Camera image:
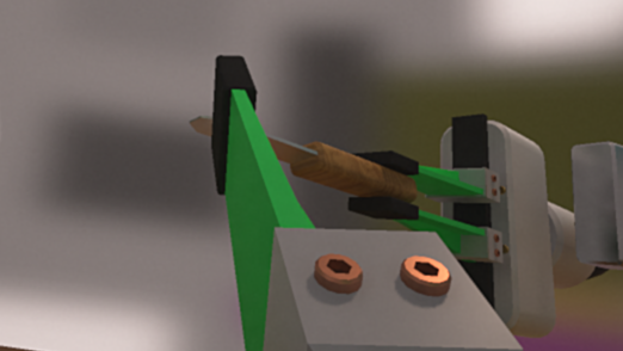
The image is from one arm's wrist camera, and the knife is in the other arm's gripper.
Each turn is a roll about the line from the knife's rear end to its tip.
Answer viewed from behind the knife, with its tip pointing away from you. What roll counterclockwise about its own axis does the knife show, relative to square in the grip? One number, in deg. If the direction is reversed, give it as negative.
-11

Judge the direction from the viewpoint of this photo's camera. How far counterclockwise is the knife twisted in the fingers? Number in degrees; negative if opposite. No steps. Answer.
11
